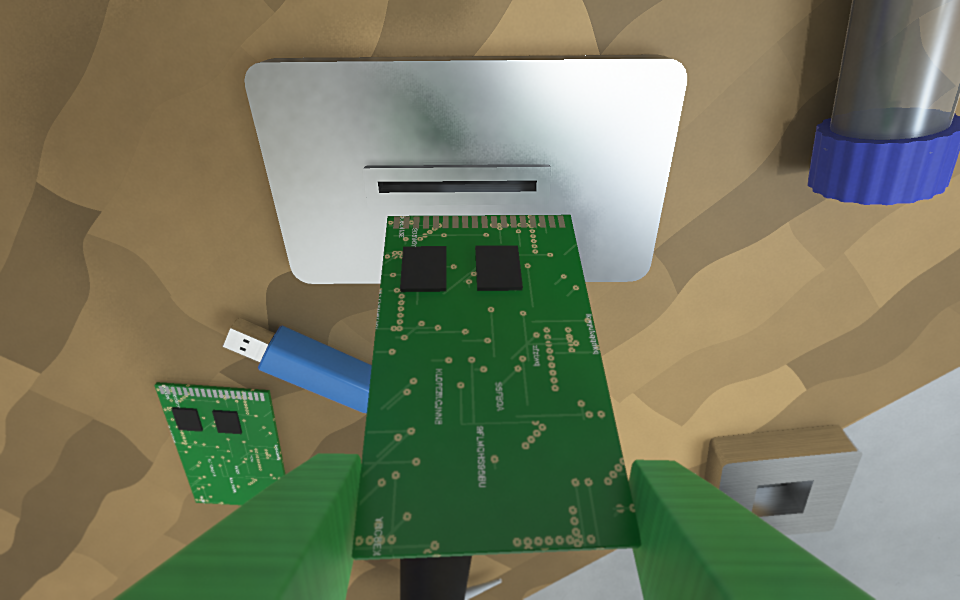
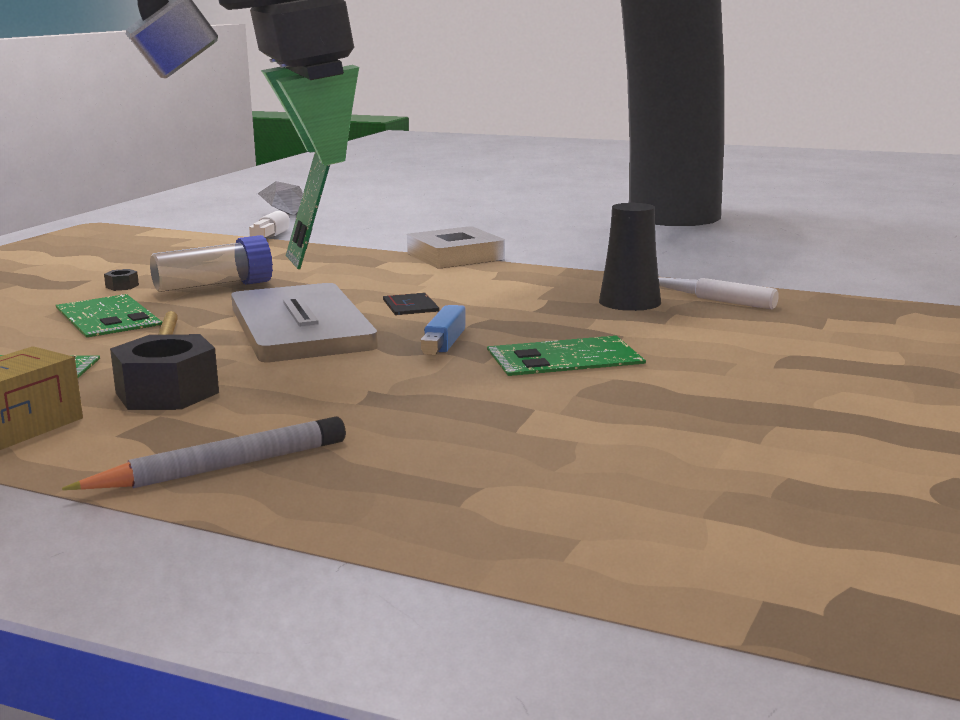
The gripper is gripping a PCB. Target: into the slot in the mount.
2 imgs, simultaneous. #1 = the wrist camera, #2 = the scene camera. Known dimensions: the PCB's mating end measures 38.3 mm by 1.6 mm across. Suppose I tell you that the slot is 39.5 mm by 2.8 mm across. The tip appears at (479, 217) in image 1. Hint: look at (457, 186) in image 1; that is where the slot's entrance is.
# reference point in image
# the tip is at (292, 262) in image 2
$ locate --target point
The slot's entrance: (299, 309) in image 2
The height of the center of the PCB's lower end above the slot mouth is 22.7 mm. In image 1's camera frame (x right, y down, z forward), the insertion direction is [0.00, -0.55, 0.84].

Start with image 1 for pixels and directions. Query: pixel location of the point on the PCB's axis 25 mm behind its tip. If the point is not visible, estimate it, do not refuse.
(485, 312)

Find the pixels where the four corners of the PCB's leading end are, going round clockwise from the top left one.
(387, 215), (570, 214), (568, 219), (388, 221)

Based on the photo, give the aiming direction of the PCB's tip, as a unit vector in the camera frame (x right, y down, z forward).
[-0.05, -0.80, 0.60]

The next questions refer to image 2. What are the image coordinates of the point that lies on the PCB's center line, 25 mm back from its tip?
(306, 214)

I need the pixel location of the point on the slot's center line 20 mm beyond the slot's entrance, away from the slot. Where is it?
(297, 270)

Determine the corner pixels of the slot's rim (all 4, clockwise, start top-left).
(290, 299), (295, 298), (310, 319), (304, 319)

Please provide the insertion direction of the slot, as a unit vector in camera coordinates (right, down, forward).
[0.01, 0.95, 0.32]

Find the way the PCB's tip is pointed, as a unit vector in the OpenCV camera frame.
[-0.30, 0.94, 0.16]

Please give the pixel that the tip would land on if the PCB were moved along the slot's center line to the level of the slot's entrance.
(295, 306)

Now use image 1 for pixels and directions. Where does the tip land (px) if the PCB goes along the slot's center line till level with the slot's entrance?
(480, 182)

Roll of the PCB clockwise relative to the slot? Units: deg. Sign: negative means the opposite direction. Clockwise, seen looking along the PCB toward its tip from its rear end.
2

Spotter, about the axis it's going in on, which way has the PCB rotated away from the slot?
Clockwise

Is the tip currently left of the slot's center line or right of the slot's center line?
Right

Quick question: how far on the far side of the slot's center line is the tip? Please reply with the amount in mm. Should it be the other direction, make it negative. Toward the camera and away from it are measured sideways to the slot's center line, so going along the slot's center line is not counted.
-1.7

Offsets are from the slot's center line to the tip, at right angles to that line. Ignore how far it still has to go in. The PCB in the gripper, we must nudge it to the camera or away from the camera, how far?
Away from the camera, 1.7 mm.

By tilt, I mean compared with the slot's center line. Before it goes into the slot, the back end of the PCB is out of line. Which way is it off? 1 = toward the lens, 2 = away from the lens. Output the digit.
2
